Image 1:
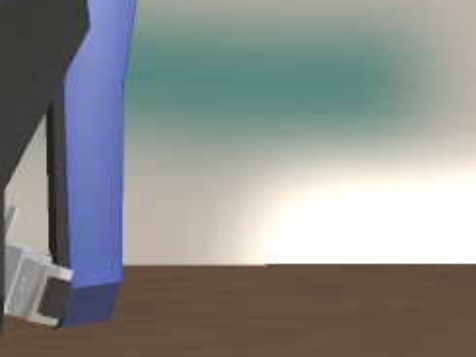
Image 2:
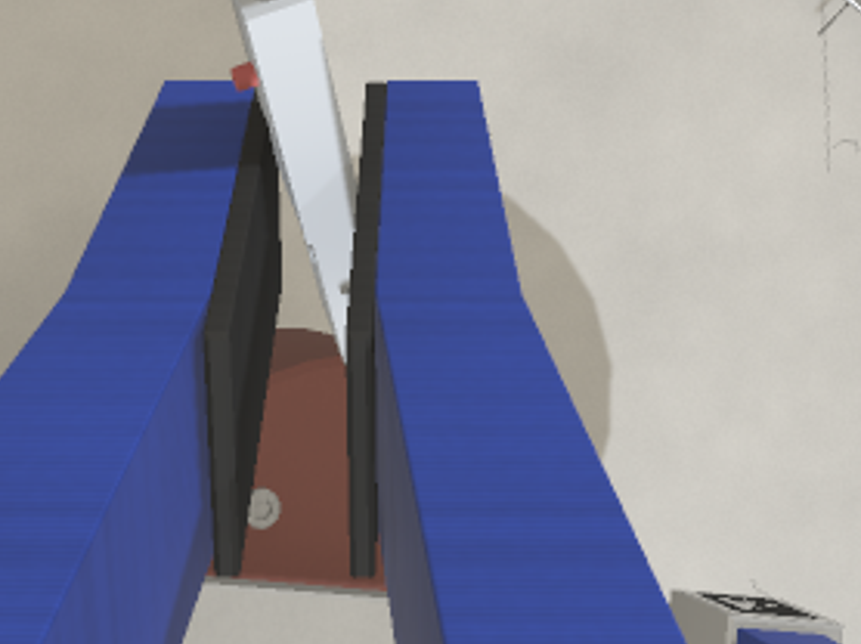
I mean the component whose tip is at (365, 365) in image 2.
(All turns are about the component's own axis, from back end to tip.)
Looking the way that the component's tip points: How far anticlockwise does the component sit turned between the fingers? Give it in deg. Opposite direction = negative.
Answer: 19
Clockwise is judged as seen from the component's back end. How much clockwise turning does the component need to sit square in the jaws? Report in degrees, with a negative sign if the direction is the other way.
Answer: 19
